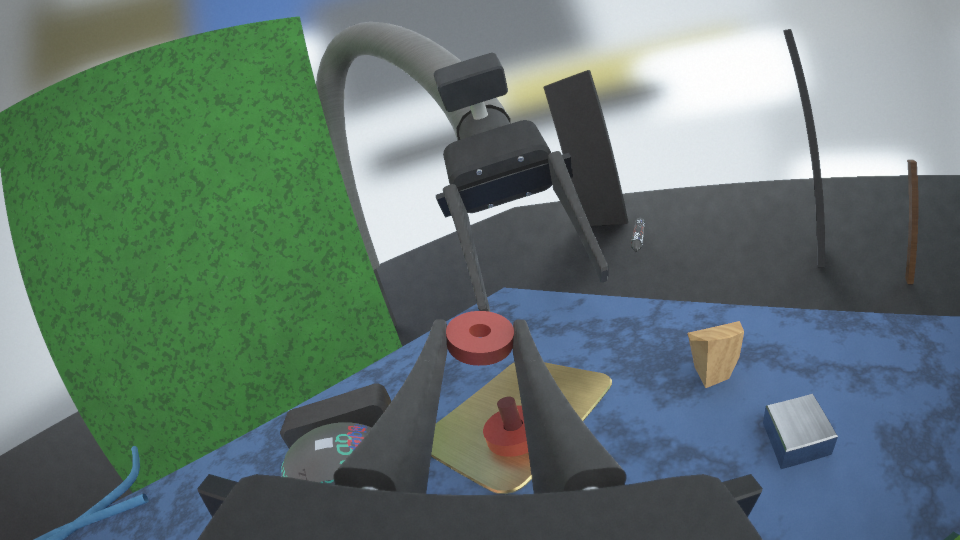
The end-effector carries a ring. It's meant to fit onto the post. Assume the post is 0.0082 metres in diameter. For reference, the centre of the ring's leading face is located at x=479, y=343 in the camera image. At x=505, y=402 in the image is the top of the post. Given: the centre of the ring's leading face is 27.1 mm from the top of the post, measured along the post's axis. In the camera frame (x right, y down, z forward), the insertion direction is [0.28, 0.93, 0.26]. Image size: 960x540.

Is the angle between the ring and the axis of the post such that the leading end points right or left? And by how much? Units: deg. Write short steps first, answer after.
Leading end at x=479, y=343
10 mm back along its center line: x=479, y=325
If it were straight, that would be at x=473, y=323
The difference has a component of 5.7 px right
At about 2.4 px/mm, that's 5.7 / 2.4 = 2.4 mm
Its top leans asin(2.4 / 10) = 14° that way, so its leading end points left
=> Left, 14 deg
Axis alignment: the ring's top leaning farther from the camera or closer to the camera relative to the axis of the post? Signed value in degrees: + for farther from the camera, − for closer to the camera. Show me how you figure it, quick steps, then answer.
Leading end at x=479, y=343
10 mm back along its center line: x=479, y=325
If it were straight, that would be at x=473, y=323
The difference has a component of 2.4 px closer to the camera
At about 0.91 px/mm, that's 2.4 / 0.91 = 2.6 mm
Its top leans asin(2.6 / 10) = 15° that way, so its leading end points farther from the camera
=> -15
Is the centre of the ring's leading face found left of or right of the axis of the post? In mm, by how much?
Left, 2.8 mm
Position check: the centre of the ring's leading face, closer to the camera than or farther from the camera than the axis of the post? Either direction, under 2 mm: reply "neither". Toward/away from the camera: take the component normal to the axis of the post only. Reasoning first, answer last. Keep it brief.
Leading end at x=479, y=343, post at x=505, y=402
Gap along the axis ≈ 27.1 mm
Pushed straight on, it lands at x=496, y=393
Its miss has a component of 11.0 px farther from the camera
Scale that way ≈ 1.23 px/mm
Offset = 11.0 / 1.23 = 8.9 mm
=> Farther
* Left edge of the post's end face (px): x=497, y=404
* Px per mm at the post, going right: 2.3
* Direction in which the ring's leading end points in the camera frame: [0.00, 0.87, 0.48]
